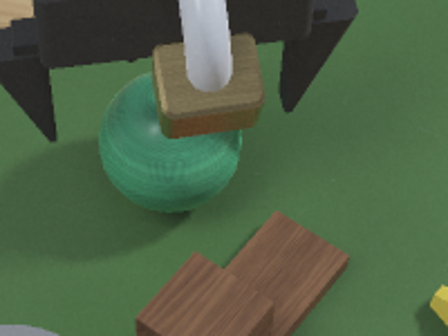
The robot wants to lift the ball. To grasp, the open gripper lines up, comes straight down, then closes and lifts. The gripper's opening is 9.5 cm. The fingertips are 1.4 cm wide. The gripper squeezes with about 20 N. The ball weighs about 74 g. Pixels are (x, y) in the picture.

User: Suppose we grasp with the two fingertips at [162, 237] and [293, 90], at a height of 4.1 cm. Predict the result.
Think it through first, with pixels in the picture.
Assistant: Way in: clear.
The fingers overlap it by 0.8 cm from their tips.
They only catch its edge, so the first finger pushes it aside.
Answer: A finger catches its edge, and pushes it aside.
